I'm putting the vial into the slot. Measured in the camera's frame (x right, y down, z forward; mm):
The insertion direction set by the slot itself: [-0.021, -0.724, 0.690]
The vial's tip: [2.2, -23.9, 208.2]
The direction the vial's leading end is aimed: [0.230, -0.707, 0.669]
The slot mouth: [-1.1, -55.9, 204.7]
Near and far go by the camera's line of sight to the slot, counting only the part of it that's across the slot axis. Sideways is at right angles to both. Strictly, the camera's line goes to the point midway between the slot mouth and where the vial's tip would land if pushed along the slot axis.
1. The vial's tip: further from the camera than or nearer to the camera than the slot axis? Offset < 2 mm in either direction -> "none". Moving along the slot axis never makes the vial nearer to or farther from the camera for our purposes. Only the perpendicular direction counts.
Further
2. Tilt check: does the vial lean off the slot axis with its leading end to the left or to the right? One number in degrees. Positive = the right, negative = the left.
14
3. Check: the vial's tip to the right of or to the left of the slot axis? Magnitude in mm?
Right, 2 mm
